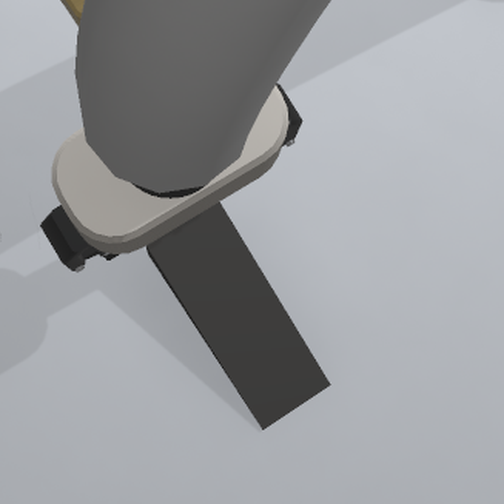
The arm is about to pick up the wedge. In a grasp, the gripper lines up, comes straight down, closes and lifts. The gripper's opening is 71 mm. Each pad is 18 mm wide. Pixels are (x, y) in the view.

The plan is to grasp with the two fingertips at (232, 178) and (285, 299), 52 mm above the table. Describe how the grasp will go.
The fingers miss it, and close on air.
